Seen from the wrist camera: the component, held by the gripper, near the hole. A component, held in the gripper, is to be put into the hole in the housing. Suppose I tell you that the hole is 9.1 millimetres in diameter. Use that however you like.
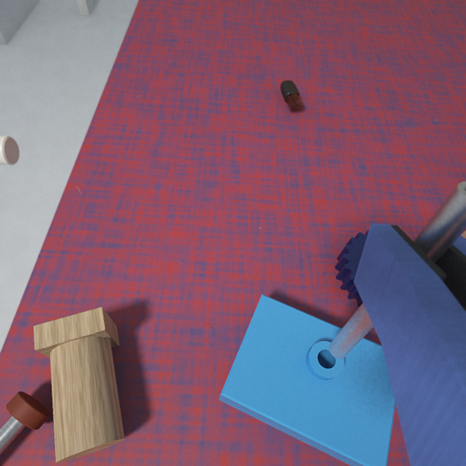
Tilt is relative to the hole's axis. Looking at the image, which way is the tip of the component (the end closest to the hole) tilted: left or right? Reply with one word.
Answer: left
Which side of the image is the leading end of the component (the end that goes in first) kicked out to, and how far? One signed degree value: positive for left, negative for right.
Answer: 2°
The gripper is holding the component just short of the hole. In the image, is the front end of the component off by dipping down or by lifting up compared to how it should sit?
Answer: down
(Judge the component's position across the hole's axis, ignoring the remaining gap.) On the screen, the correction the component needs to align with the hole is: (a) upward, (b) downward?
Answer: (b) downward
